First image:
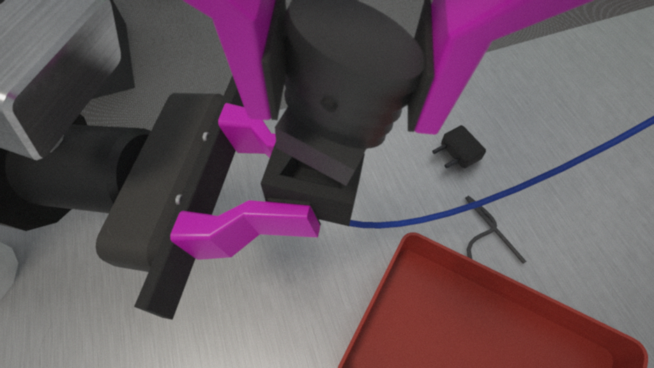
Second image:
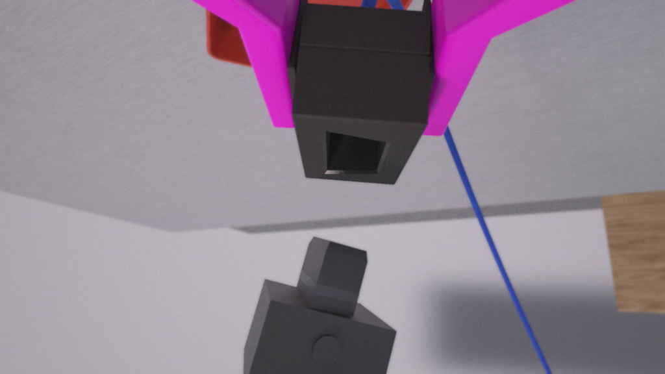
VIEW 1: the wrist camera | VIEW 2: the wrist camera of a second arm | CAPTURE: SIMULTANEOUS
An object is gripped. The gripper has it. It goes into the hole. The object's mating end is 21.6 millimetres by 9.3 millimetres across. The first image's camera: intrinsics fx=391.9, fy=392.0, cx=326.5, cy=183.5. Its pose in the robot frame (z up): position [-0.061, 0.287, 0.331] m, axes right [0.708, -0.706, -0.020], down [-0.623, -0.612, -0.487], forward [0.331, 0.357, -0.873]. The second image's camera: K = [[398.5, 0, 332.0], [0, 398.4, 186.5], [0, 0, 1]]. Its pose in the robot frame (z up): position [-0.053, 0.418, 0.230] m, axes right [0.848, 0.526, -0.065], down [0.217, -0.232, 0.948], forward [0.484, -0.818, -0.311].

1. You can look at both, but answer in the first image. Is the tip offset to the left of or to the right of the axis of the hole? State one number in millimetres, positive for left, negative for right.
-4.3
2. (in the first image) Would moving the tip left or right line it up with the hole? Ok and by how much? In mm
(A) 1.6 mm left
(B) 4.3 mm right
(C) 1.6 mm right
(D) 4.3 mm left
D
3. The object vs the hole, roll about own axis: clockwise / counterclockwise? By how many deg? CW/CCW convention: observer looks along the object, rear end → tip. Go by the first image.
Clockwise, 14°
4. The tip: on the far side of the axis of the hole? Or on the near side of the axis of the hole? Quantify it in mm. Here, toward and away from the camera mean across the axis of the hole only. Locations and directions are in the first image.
Near side, 2.8 mm
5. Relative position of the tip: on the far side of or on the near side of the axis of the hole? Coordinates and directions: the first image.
Near side
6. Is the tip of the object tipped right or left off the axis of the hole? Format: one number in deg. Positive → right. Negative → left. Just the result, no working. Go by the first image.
-5
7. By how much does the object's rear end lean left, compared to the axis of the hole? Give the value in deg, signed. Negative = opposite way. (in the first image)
-5
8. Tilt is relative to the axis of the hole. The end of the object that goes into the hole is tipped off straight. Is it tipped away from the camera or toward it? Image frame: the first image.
away
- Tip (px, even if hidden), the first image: (325, 149)
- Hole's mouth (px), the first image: (313, 167)
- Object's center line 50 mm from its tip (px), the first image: (345, 75)
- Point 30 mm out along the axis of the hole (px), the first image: (312, 122)
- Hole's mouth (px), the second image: (353, 157)
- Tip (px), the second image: (339, 243)
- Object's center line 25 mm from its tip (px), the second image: (307, 359)
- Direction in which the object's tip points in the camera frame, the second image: [0.27, -0.95, 0.13]
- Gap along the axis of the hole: 18.1 mm
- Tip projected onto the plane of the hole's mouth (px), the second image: (345, 164)
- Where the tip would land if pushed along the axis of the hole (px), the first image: (324, 173)
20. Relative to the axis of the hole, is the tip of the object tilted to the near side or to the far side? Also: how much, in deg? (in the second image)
Near side, 7°
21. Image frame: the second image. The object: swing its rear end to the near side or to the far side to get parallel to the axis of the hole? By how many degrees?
Near side, 7°
